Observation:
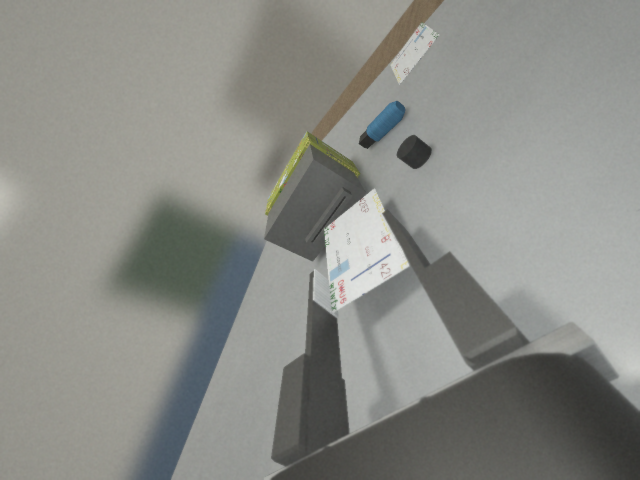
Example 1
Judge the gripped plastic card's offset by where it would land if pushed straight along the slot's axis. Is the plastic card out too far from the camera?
No
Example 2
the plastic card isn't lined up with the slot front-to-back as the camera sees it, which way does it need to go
back, away from the camera
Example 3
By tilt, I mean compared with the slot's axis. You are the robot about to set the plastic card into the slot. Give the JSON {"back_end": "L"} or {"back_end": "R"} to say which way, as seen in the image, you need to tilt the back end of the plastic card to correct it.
{"back_end": "R"}
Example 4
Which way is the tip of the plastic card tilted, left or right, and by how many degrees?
Right, 4 degrees
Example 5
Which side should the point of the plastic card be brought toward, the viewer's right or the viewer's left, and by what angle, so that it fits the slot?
The viewer's left, 4°
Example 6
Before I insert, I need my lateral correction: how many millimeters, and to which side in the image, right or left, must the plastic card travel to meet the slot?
19.4 mm, left
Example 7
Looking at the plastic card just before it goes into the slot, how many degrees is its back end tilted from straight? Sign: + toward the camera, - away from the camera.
-4°
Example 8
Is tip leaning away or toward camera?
toward
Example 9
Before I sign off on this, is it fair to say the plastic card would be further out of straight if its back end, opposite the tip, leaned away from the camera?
Yes
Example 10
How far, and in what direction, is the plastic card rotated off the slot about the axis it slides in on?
12 degrees clockwise
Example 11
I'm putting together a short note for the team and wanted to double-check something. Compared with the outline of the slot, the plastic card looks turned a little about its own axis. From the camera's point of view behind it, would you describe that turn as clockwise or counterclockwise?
Clockwise
